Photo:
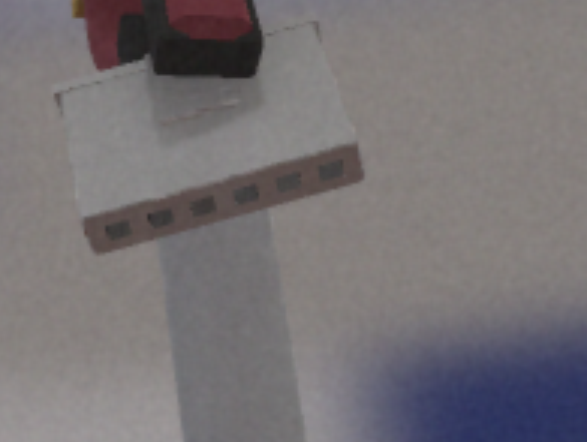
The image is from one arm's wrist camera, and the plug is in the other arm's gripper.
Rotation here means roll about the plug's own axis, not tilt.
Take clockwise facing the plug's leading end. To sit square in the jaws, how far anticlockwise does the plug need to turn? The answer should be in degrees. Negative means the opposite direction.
-21

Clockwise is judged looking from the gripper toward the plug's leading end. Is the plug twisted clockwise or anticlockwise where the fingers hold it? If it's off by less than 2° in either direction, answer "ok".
clockwise
